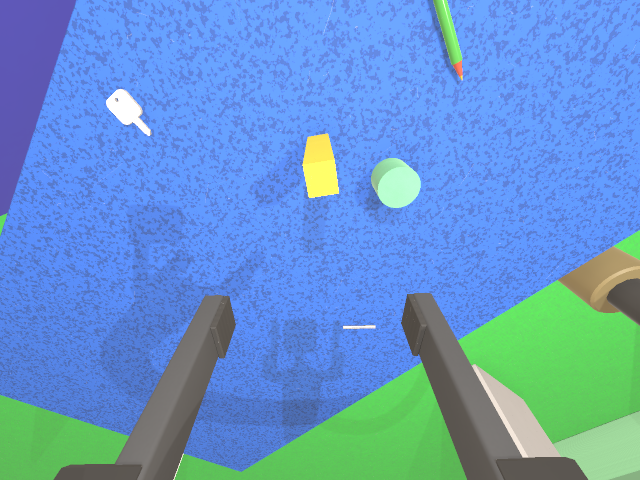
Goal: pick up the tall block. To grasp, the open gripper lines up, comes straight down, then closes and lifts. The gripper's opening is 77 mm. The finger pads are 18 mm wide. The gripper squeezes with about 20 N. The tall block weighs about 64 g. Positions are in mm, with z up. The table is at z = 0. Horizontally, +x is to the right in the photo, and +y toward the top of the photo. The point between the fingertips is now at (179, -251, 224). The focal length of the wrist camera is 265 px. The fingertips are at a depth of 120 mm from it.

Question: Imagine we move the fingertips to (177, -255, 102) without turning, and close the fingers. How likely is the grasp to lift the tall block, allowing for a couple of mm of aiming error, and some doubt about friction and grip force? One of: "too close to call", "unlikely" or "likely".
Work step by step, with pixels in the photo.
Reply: Open fingertips: (271, 211) and (361, 210)
Their height above the table: 102 mm
Way in: clear.
Between the pads: nothing. They close 10 mm to the side of it.
Answer: unlikely

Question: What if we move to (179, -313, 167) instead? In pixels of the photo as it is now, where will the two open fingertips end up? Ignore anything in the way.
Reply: (267, 316) and (369, 315)

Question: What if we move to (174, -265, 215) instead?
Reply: (234, 320) and (386, 318)

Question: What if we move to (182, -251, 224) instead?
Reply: (240, 310) and (411, 308)

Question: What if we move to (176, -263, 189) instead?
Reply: (248, 282) and (379, 281)

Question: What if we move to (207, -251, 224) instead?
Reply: (295, 309) and (465, 308)

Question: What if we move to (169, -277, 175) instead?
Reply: (246, 285) and (362, 284)

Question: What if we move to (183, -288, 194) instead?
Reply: (263, 319) and (387, 318)

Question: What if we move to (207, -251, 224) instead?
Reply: (296, 309) and (466, 308)
